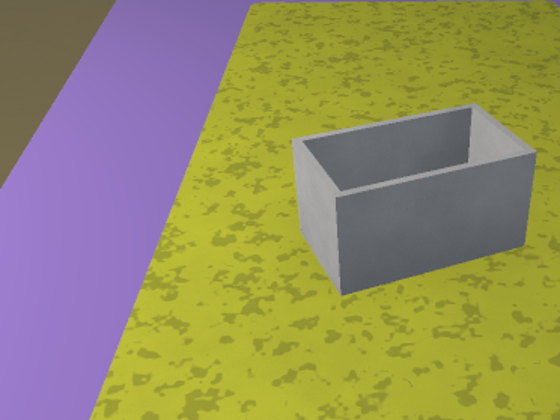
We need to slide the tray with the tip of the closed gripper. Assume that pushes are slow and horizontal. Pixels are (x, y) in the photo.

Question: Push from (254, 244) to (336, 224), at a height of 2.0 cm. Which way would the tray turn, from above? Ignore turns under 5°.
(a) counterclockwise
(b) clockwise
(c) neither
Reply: c
